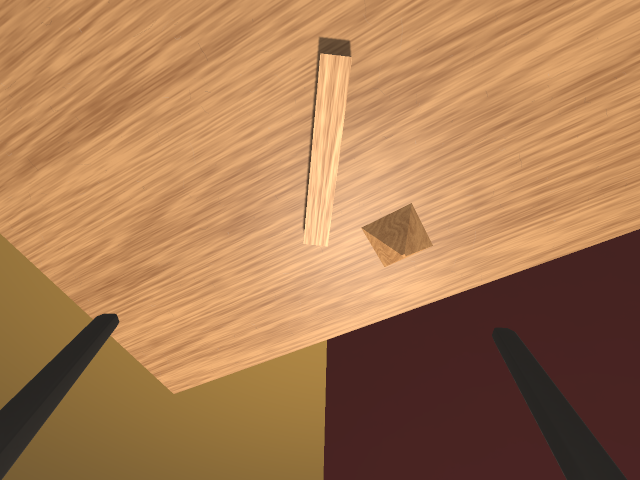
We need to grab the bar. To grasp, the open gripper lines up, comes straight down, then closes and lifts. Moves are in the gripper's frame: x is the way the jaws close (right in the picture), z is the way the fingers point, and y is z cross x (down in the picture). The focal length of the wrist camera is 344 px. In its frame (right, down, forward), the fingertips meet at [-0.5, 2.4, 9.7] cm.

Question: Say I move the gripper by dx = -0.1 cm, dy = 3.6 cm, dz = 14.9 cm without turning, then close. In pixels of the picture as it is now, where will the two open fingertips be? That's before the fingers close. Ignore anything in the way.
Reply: [244, 213] and [393, 217]

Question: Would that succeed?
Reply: Yes
